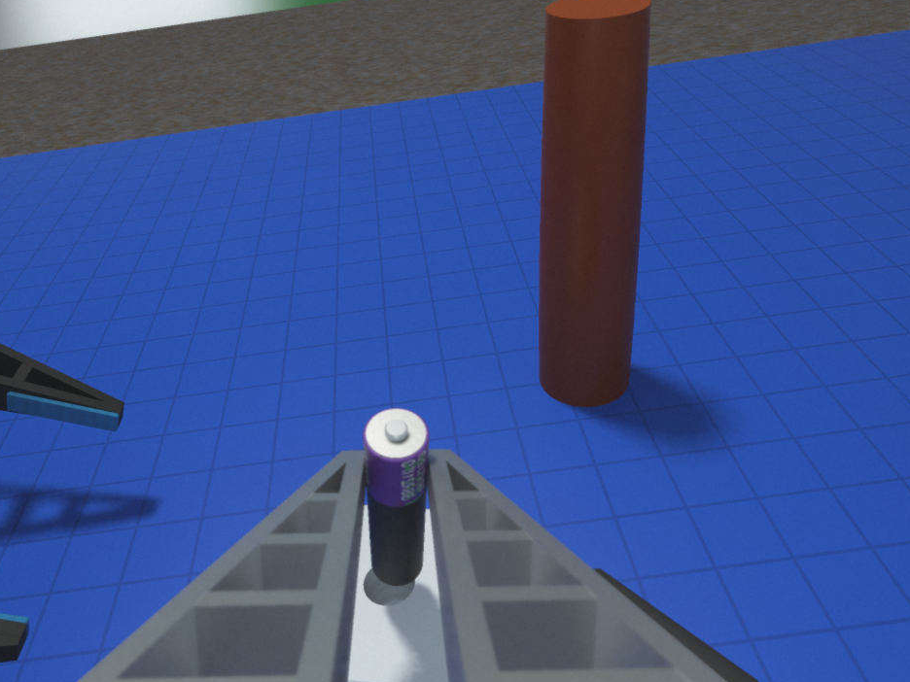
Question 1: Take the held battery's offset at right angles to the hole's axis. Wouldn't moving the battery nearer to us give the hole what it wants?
No
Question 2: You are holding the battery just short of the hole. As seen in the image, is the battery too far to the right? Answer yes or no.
Yes
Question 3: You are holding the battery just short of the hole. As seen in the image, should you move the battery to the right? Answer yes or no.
No
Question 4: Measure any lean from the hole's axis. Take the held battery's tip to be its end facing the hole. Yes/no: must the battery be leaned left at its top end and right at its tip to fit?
yes
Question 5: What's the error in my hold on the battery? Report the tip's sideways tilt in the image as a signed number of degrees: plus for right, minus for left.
-5°
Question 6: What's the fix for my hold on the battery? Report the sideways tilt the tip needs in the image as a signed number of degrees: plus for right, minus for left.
5°
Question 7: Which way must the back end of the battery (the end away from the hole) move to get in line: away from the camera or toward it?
Away from the camera
